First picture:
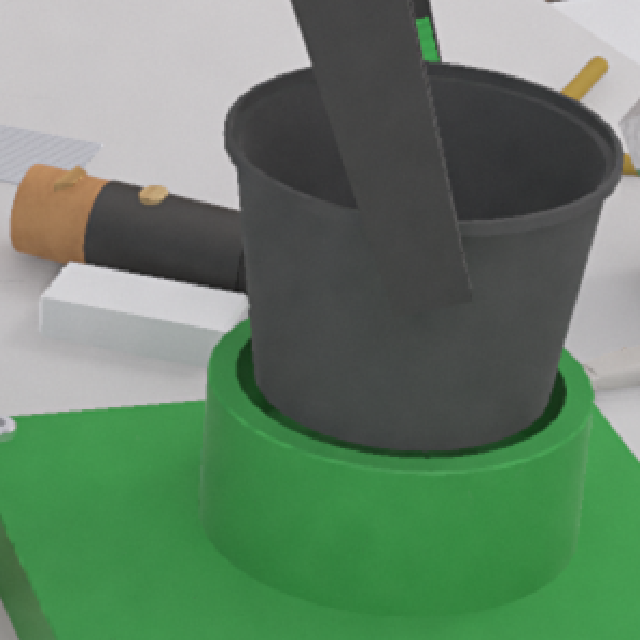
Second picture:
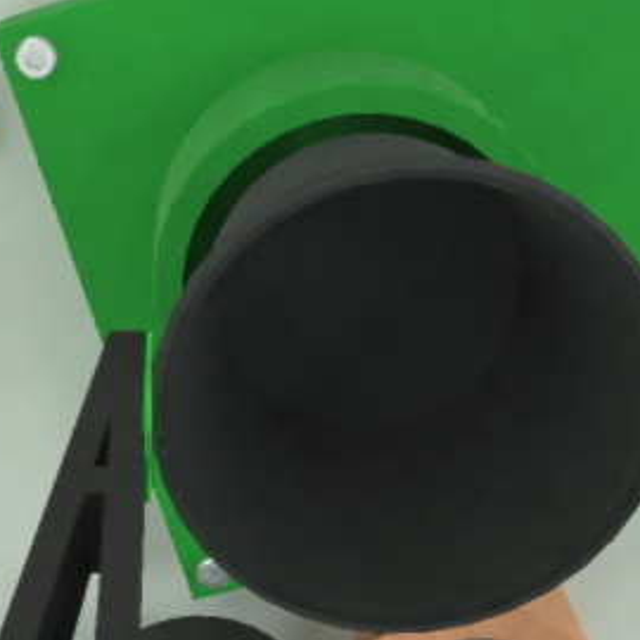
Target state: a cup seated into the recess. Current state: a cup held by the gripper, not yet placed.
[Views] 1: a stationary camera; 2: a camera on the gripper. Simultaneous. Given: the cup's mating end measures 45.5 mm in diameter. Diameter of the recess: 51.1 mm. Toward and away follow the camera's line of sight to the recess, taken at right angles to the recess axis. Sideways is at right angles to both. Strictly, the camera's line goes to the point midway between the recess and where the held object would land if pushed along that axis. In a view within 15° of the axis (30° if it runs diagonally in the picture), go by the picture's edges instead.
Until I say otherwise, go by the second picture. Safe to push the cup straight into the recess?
Yes. It's lined up and straight, so guide it straight in.
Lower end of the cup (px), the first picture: (401, 379)
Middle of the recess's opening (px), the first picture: (401, 377)
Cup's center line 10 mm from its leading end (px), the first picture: (407, 321)
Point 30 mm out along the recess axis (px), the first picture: (417, 201)
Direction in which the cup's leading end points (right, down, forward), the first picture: [-0.06, 0.89, 0.45]
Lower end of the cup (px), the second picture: (366, 288)
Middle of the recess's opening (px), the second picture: (360, 288)
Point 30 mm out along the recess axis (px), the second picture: (390, 375)
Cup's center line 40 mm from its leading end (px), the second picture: (411, 411)
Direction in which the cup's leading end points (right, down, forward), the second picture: [0.00, -0.36, 0.93]
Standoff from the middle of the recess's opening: 0.000 m
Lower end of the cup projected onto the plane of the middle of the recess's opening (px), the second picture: (366, 288)
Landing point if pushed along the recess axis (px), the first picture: (401, 380)
